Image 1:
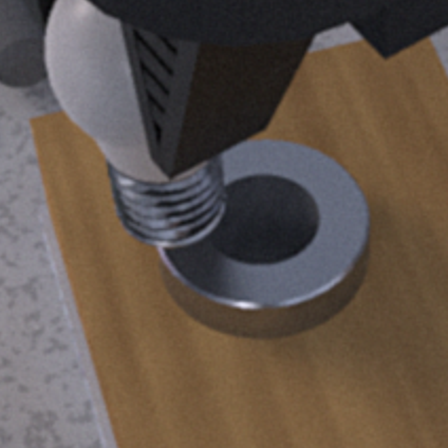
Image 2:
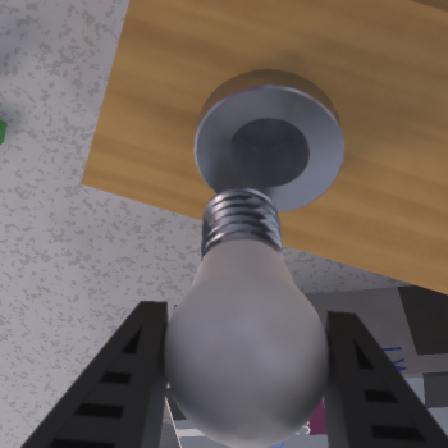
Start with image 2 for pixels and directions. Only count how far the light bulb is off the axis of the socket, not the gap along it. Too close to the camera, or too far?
Too far.
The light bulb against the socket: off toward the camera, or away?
away
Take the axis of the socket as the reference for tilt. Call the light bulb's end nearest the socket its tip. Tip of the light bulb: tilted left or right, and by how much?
Left by 2°
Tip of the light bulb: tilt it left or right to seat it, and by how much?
Right by 2°
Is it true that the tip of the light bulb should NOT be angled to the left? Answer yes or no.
yes
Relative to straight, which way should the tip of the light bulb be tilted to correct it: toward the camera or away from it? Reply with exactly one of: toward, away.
away
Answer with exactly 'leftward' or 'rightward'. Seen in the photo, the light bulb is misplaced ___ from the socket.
leftward
